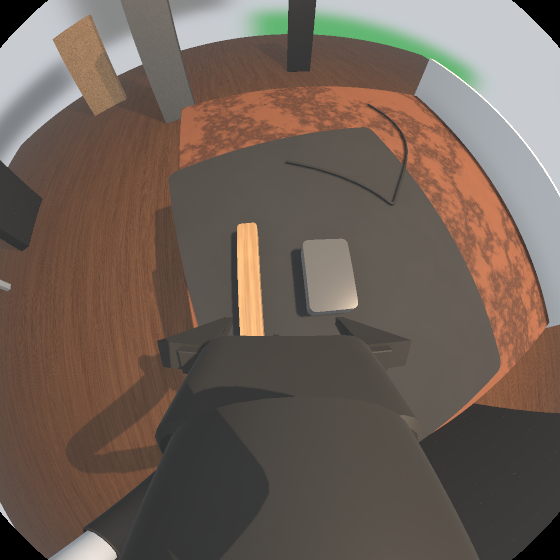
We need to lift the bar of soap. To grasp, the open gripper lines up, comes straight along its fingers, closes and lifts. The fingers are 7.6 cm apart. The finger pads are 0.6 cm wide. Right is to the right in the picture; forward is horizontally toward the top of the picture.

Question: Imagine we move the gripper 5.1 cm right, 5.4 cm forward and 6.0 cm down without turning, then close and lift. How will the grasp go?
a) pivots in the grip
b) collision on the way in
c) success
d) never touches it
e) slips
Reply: d

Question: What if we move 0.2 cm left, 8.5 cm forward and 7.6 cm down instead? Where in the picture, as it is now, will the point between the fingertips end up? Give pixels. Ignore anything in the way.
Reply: (280, 255)

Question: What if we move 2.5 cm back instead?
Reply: (284, 355)

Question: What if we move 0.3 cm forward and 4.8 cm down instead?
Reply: (282, 324)

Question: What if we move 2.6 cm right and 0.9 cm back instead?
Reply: (319, 333)

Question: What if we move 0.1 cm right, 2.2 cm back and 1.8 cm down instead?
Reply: (285, 351)

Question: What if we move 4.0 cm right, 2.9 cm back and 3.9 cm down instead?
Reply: (328, 357)

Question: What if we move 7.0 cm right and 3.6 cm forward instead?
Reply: (370, 275)

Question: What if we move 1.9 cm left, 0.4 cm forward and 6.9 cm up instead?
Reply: (244, 293)
